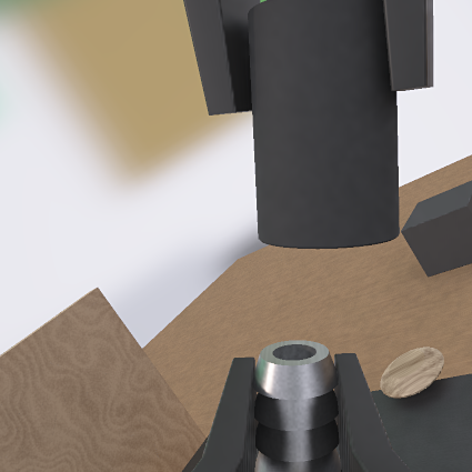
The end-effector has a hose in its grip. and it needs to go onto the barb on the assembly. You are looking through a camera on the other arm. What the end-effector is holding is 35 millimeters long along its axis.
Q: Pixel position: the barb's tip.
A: (294, 352)
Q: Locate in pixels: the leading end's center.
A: (328, 236)
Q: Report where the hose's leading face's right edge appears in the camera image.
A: (398, 233)
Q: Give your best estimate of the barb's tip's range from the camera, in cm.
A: 10.4 cm
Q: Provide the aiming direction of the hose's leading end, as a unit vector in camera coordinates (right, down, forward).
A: [0.04, 0.99, 0.10]
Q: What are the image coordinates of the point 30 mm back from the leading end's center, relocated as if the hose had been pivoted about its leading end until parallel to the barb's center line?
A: (323, 46)
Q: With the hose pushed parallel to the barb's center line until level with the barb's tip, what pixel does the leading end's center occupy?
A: (332, 390)
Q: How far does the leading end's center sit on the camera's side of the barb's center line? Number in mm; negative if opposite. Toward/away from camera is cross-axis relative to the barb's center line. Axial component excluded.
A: 17.9
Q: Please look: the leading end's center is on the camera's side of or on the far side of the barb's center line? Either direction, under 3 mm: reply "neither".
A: Camera's side
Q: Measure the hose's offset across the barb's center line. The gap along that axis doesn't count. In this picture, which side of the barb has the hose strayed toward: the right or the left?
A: It has strayed toward the right.
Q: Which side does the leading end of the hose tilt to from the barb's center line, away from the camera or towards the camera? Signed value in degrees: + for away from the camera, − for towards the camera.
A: 1
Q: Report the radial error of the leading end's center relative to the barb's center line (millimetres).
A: 19.1 mm
